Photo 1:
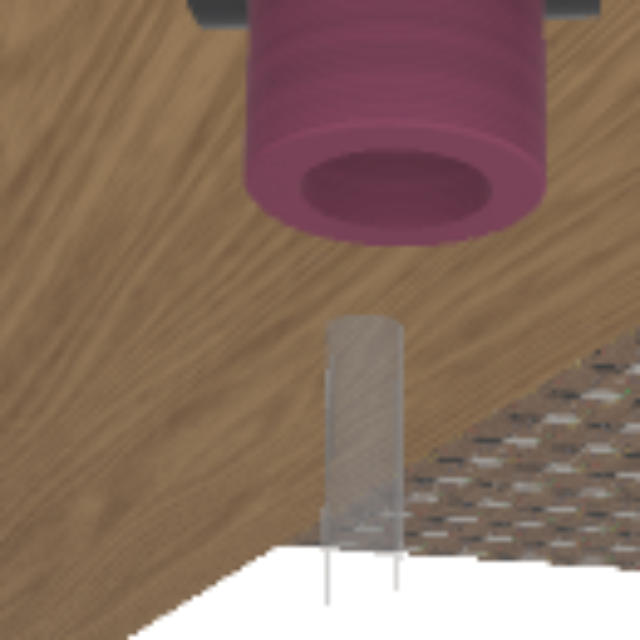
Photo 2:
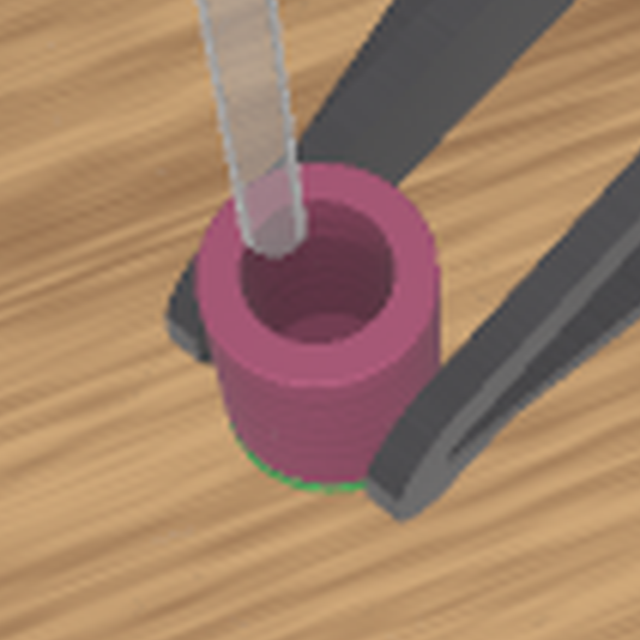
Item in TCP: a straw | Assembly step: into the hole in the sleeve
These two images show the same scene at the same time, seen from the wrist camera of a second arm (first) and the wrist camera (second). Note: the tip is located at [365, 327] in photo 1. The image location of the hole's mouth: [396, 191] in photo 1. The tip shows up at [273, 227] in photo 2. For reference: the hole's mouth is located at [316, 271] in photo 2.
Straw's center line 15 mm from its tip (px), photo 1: [363, 505]
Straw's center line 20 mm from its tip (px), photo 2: [257, 131]
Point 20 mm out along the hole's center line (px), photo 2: [305, 184]
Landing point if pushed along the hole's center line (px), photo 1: [367, 204]
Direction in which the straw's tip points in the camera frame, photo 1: [-0.02, -0.96, 0.28]
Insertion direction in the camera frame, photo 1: [-0.01, -0.96, 0.28]
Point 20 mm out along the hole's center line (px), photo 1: [394, 424]
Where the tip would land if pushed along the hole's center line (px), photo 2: [280, 272]
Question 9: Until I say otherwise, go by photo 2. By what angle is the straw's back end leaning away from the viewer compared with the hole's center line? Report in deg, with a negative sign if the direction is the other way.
0
